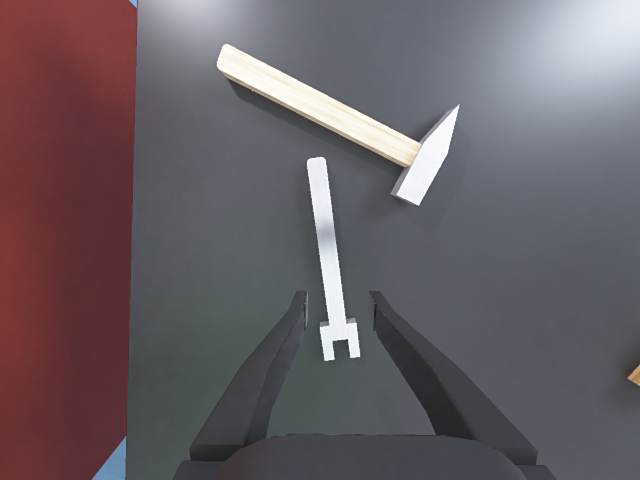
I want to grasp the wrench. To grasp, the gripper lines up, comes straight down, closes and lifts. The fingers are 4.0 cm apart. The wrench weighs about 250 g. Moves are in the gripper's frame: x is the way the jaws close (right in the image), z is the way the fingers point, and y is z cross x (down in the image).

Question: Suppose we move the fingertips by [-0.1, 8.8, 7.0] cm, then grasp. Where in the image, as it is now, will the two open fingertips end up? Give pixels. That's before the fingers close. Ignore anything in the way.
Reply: [311, 353] and [352, 354]

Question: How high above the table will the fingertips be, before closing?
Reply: 0.5 cm

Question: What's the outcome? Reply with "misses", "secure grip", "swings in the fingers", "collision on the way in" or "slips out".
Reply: collision on the way in
